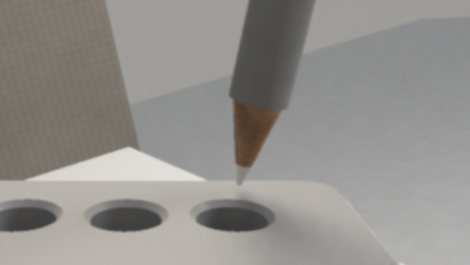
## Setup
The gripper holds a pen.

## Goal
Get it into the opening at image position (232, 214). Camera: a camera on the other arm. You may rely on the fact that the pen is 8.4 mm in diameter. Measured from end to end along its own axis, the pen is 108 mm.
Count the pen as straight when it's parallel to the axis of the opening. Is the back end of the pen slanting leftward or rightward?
It slants rightward.
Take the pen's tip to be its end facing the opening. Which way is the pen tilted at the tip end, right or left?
Left
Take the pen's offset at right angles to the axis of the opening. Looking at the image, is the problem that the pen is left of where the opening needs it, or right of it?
It's right of it.
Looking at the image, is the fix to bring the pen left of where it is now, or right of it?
The fix is to bring it left.
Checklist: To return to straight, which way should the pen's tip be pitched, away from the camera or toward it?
The tip should be pitched 2° toward the camera.
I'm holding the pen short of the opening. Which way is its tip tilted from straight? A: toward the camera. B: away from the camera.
B
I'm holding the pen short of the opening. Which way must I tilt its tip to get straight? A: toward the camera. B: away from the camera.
A
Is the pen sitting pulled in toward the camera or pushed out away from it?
Pushed out away from the camera, 8.9 mm.
